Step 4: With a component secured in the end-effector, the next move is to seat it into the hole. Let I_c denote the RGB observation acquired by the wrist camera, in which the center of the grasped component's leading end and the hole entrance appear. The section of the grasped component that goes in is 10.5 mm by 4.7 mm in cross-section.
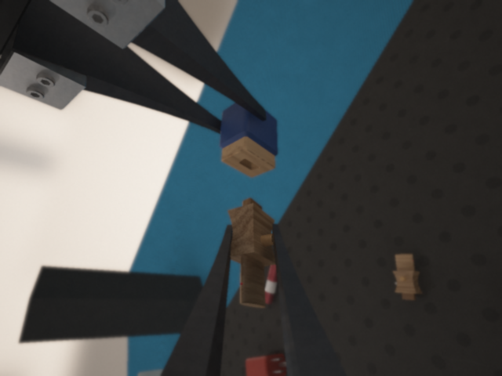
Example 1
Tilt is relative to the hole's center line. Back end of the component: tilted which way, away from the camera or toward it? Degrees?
Toward the camera, 5°

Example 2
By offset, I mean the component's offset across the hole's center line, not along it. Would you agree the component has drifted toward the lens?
Yes

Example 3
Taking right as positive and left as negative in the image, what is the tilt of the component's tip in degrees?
-2°

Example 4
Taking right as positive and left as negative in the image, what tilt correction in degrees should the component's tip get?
2°

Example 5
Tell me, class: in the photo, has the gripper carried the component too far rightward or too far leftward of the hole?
It has carried it too far rightward.

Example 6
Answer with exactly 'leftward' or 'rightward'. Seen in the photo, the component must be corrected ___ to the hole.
leftward

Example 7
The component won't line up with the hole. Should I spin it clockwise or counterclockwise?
Spin it 11° counterclockwise.

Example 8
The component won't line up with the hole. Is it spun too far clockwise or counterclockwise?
It's spun 11° too far clockwise.

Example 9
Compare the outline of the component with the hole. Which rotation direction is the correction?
Counterclockwise
